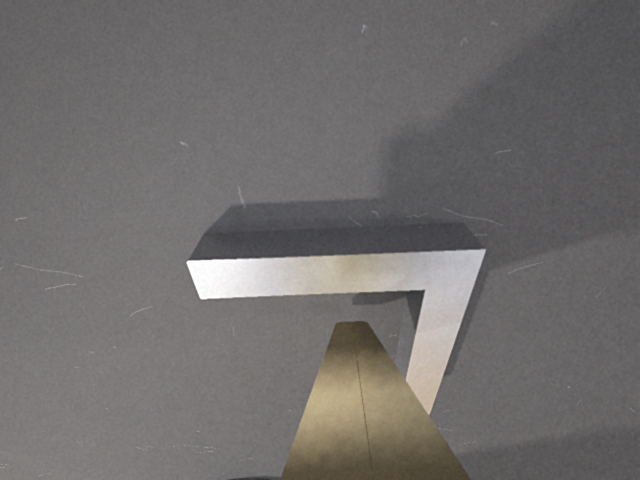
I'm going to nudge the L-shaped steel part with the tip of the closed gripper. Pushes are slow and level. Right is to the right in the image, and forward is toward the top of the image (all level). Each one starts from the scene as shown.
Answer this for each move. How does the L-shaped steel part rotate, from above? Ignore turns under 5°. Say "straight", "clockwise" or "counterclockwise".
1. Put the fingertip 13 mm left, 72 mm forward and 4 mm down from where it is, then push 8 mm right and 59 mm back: counterclockwise
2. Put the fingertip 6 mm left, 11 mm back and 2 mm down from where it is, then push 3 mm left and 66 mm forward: clockwise
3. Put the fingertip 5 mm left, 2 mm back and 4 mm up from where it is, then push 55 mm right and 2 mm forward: counterclockwise
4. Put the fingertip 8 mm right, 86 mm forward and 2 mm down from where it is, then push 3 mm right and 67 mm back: straight
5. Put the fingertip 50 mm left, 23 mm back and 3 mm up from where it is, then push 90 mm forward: clockwise
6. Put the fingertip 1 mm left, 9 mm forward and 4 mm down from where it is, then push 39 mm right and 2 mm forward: straight
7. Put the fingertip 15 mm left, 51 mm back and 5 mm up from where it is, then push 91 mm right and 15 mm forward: counterclockwise
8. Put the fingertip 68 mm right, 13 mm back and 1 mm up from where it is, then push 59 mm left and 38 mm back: clockwise
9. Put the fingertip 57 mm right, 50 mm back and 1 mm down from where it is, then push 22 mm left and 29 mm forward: clockwise
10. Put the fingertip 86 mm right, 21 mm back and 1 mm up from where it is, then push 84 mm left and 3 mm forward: clockwise
